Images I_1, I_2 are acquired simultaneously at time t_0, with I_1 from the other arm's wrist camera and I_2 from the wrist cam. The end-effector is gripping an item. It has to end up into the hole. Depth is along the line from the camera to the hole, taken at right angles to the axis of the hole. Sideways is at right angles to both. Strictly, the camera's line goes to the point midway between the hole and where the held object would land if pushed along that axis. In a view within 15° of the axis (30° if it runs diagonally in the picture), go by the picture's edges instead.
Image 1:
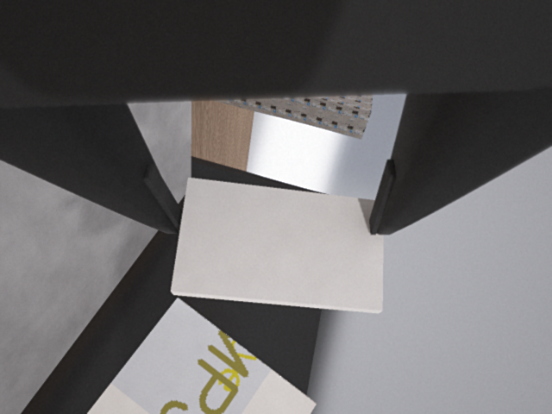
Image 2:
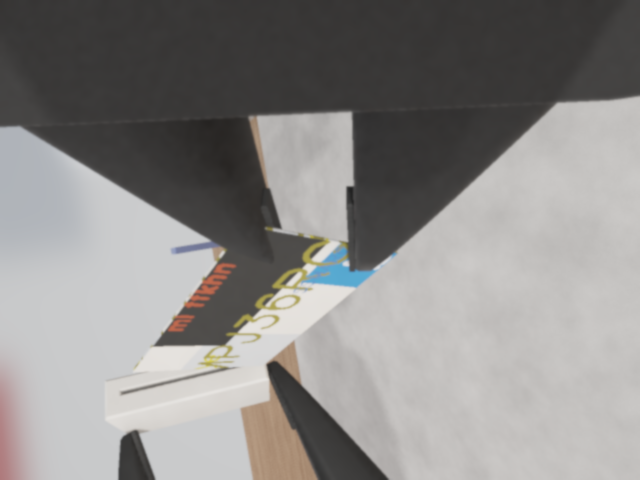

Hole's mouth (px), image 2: (189, 376)
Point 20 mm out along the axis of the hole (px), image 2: (180, 361)

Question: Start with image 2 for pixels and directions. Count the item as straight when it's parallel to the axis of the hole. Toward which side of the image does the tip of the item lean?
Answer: Left

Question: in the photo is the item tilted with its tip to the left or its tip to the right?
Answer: left

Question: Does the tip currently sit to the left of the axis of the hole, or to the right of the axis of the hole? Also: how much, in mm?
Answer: 6.5 mm right
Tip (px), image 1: (246, 349)
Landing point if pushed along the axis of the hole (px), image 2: (208, 378)
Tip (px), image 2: (204, 367)
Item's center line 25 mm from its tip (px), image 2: (232, 339)

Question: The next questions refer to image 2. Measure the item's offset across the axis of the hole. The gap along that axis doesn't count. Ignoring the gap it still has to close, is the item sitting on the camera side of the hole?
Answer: Yes

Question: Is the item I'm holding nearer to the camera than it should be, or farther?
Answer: It's nearer than it should be.
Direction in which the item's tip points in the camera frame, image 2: [-0.56, 0.57, 0.59]
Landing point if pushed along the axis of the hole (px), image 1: (250, 301)

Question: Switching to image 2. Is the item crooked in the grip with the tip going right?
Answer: No

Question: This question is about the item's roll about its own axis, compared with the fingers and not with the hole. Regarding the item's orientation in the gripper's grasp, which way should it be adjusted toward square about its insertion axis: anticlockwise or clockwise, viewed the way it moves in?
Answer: Clockwise

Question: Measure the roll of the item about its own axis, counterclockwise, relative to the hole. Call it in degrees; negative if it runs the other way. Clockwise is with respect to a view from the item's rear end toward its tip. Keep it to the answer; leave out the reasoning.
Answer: 0.4
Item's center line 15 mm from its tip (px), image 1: (216, 392)
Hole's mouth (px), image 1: (273, 303)
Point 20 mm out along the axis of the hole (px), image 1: (268, 368)
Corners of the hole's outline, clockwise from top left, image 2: (121, 390), (251, 359), (252, 363), (121, 394)
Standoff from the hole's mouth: 14.6 mm
